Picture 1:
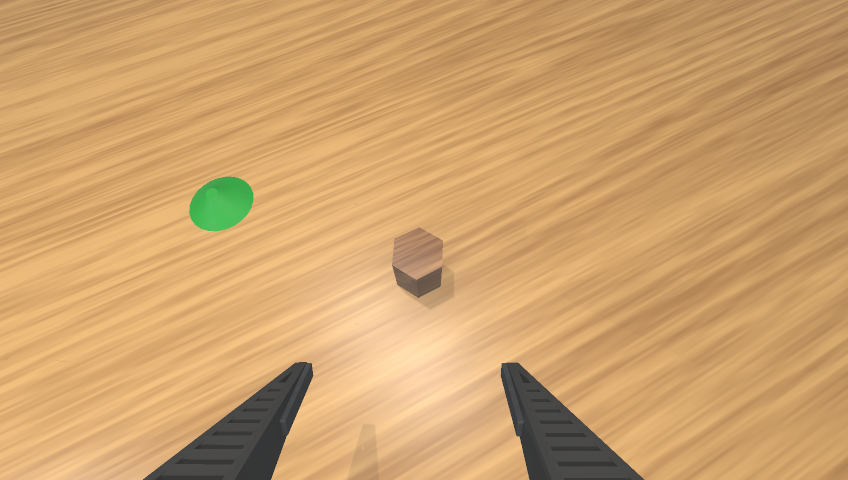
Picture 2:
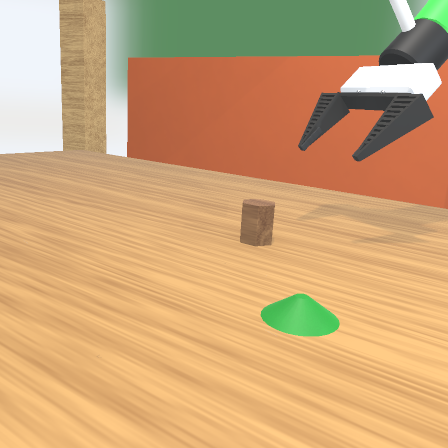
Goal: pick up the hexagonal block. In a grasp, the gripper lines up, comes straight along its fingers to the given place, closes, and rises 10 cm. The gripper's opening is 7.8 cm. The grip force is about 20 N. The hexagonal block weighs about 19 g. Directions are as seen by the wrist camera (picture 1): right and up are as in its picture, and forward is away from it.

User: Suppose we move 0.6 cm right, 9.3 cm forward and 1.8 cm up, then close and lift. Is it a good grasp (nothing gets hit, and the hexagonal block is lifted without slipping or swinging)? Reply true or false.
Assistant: false

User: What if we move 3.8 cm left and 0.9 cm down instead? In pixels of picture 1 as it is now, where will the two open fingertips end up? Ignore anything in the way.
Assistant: [220, 389] and [408, 390]

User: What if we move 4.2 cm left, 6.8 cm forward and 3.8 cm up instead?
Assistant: [277, 266] and [406, 265]
